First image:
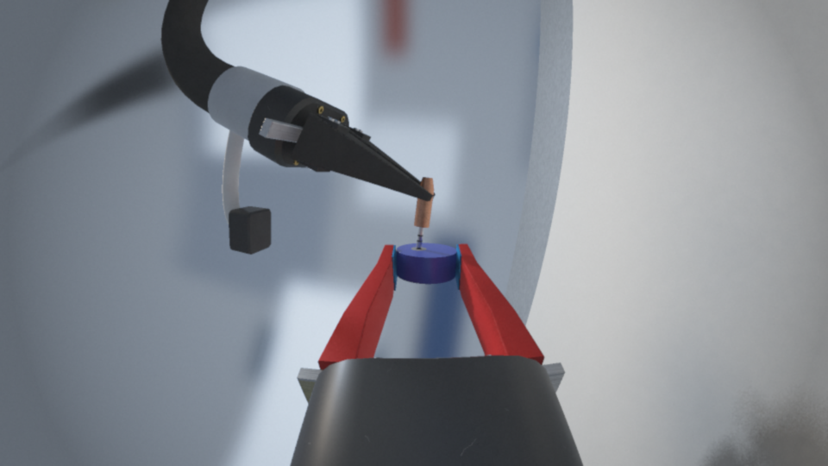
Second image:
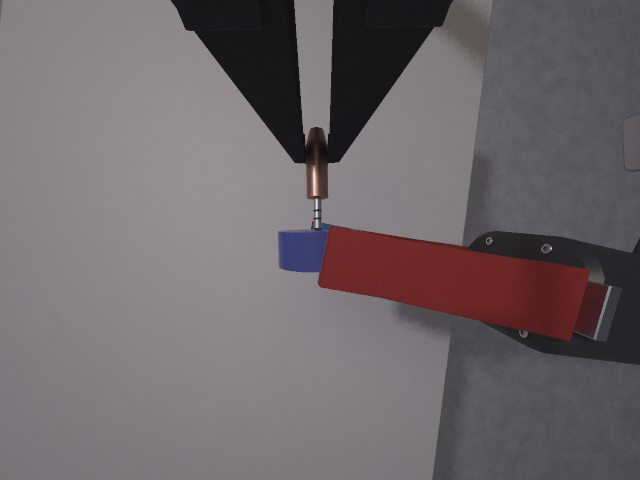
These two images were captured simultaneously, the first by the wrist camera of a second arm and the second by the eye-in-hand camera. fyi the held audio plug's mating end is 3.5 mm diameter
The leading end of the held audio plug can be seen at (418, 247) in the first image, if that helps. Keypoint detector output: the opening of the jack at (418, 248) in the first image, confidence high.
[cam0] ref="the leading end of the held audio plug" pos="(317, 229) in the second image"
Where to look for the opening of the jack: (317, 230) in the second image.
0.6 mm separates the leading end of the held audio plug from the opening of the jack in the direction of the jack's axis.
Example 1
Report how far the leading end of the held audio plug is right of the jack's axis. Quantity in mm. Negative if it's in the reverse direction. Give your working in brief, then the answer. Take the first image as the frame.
Tip at (418, 247), jack at (418, 248)
Gap along the axis ≈ 0.6 mm
Pushed straight in, it lands at (418, 248)
Its miss has a component of 0.2 px left
Scale that way ≈ 1.59 px/mm
Offset = 0.2 / 1.59 = 0.1 mm
Final answer: -0.1

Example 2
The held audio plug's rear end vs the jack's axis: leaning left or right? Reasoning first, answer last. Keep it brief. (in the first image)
Tip at (418, 247)
30 mm back along its center line: (424, 200)
If it were straight, that would be at (419, 200)
The difference has a component of 4.9 px right
At about 1.64 px/mm, that's 4.9 / 1.64 = 3.0 mm
Its rear end leans asin(3.0 / 30) = 6° that way, so its tip points left
Final answer: right

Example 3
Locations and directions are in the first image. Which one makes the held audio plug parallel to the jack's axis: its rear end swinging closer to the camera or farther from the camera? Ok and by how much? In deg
farther, 1°

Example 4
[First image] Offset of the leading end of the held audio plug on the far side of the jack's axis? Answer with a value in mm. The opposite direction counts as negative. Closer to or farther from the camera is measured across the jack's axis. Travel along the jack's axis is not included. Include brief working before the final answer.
The first image: tip at (418, 247), jack at (418, 248)
The second image: tip at (317, 229), jack at (317, 230)
Let g be the gap along the axis, d the offset away from the first image's camera, and s the offset to the right in the first image
s ≈ -0.1 mm
In the first image it looks 0.6 mm out along the axis: 0.97 g + 0.24 d = 0.6
In the second image it looks 0.0 mm across the axis (right is positive): -0.99 d - 0.16 s = 0.0
Solving: g = 0.6 mm, d = 0.0 mm
Final answer: 0.0

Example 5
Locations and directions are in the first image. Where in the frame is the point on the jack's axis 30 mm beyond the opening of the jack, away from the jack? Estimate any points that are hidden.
(420, 201)

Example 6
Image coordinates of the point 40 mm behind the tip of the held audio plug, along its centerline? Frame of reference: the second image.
(316, 139)

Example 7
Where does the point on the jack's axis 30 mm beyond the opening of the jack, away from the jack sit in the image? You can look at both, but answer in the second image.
(316, 161)

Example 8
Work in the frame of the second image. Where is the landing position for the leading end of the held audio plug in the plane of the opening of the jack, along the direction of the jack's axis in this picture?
(317, 230)
